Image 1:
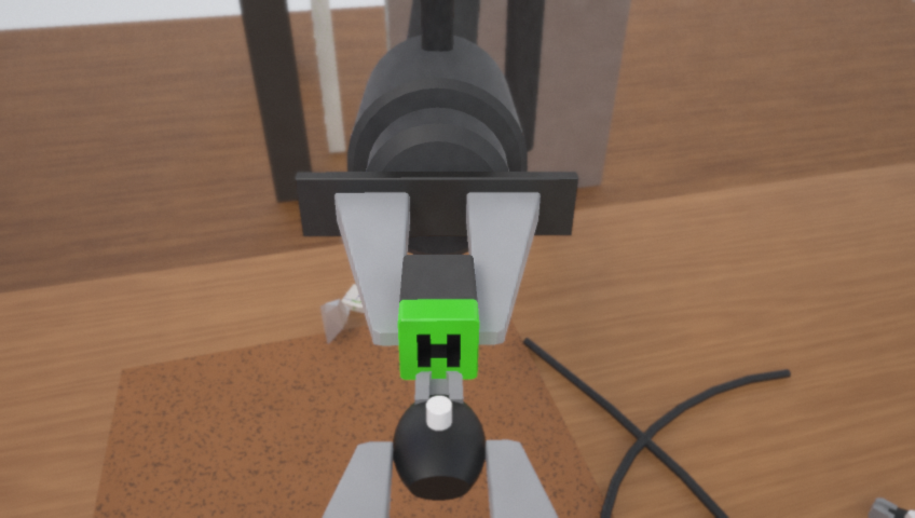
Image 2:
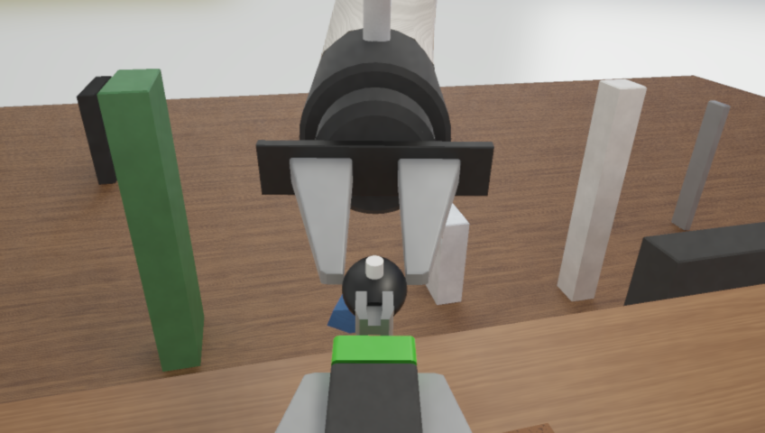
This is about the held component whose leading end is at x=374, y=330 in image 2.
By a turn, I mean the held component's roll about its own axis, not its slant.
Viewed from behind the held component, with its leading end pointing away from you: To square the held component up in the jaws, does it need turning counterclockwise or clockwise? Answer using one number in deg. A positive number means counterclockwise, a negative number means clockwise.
0.0
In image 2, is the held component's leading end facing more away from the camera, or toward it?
Toward
